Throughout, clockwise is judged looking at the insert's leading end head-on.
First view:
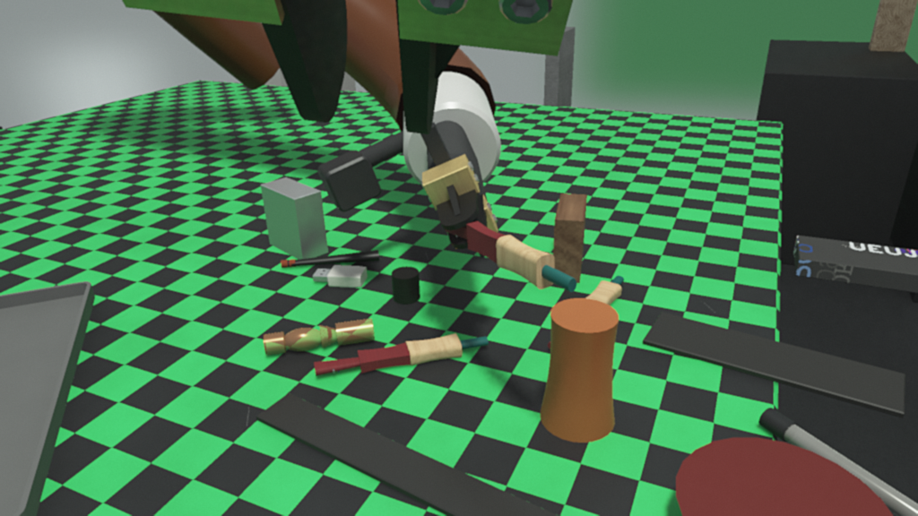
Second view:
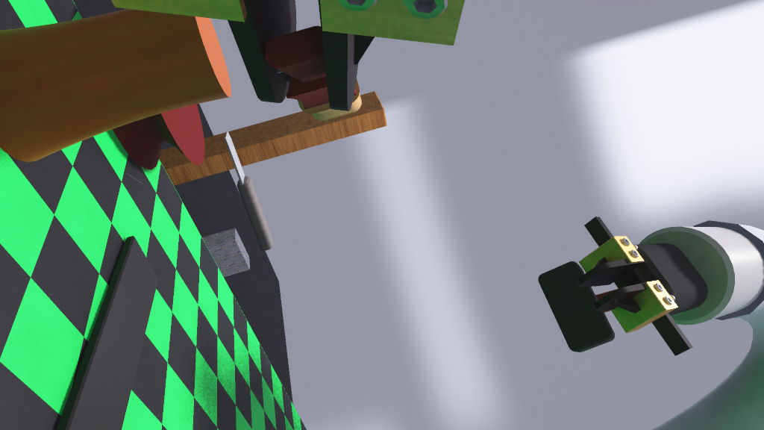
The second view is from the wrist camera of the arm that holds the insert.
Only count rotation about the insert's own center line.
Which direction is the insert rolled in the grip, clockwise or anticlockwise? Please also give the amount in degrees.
22 degrees clockwise
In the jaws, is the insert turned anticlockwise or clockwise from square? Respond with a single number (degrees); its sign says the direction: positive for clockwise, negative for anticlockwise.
22
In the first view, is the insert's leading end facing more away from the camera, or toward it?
toward
